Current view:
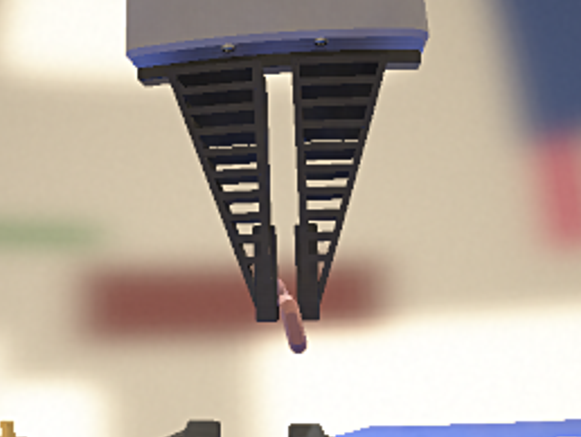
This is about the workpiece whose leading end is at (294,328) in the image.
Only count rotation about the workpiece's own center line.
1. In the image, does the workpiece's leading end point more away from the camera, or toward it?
toward
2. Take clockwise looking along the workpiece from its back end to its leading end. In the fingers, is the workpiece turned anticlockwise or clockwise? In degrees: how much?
clockwise, 12°
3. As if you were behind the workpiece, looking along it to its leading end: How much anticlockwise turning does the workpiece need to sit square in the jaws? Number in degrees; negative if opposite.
12
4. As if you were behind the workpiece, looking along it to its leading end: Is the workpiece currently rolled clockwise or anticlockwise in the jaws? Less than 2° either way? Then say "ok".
clockwise
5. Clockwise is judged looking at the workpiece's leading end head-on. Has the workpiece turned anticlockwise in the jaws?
yes
